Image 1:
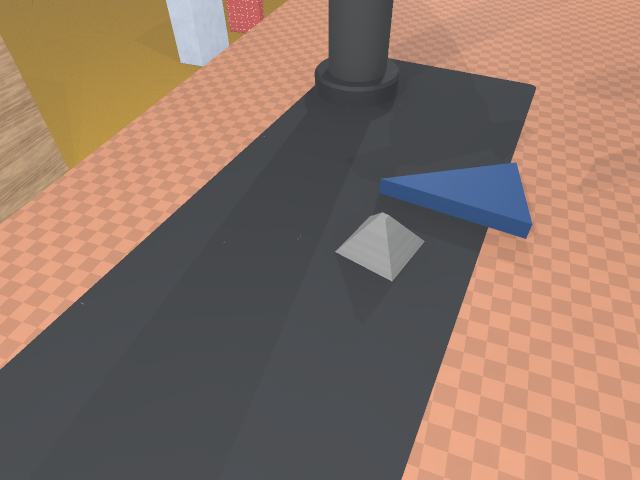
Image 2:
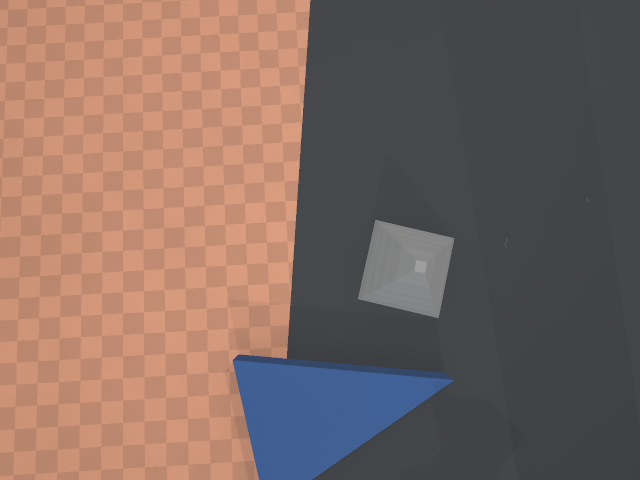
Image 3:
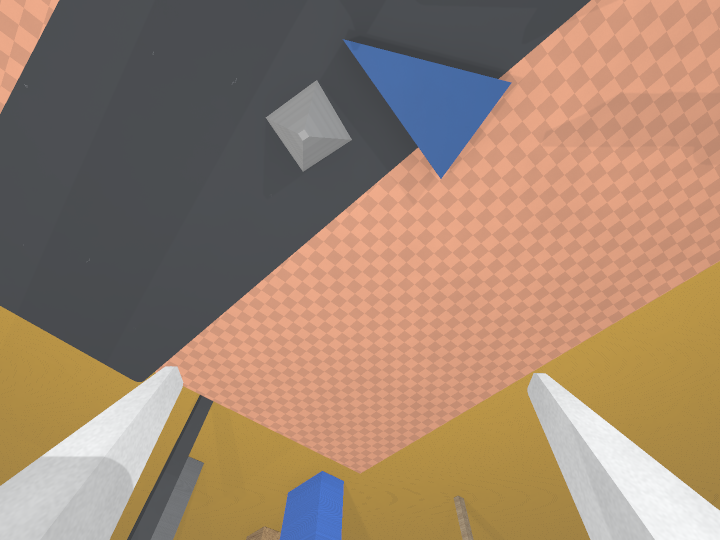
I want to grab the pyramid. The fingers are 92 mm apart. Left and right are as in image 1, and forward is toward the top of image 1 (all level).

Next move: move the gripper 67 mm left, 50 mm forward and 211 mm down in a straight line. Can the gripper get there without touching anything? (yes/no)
no
